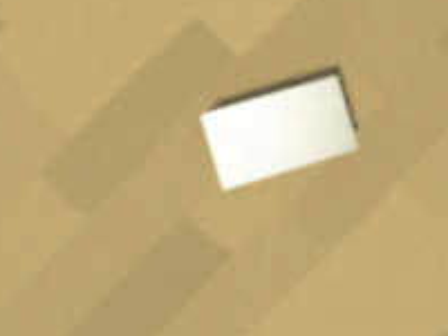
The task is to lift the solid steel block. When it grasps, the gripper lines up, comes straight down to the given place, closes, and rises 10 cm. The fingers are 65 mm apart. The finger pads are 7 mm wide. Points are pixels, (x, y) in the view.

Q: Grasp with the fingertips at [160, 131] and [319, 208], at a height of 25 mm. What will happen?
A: It slips out as the fingers close.
